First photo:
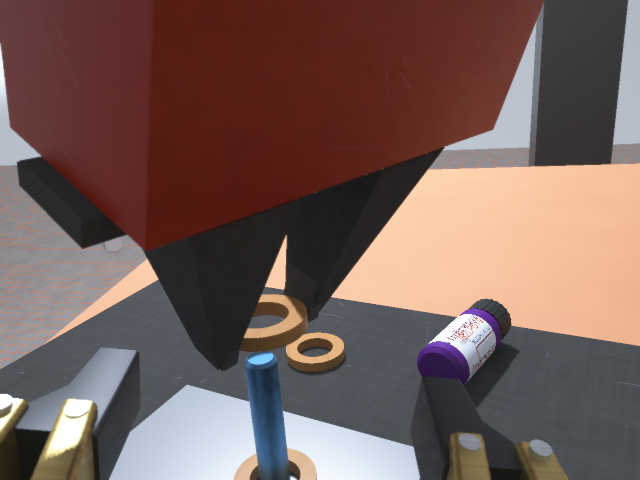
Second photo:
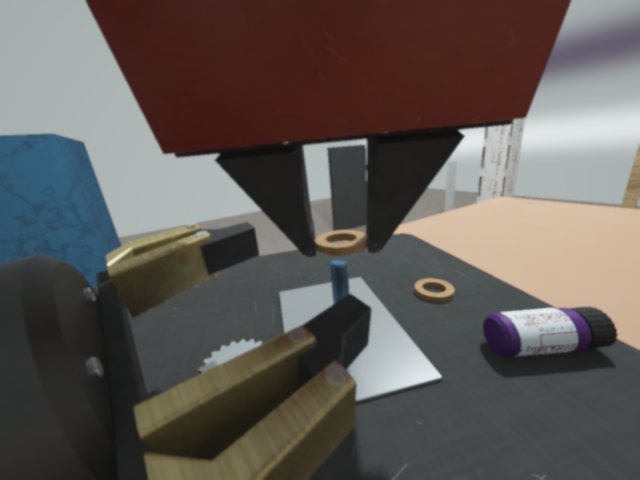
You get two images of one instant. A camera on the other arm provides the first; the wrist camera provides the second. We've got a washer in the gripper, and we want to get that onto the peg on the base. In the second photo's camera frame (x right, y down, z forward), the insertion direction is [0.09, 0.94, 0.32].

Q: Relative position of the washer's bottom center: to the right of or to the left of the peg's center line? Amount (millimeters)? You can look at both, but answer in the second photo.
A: Right, 2 mm
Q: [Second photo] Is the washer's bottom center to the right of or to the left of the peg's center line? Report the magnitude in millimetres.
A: Right, 2 mm
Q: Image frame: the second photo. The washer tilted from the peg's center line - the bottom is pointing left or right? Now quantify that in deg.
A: 0°
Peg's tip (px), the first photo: [260, 357]
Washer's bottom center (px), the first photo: [262, 328]
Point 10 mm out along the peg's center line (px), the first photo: [256, 329]
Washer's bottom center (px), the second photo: [341, 246]
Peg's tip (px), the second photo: [338, 261]
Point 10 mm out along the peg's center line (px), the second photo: [337, 245]
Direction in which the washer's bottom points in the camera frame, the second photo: [0.09, 0.94, 0.32]
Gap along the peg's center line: 9 mm
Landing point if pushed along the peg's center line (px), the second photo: [342, 261]
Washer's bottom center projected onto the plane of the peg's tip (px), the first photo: [265, 354]
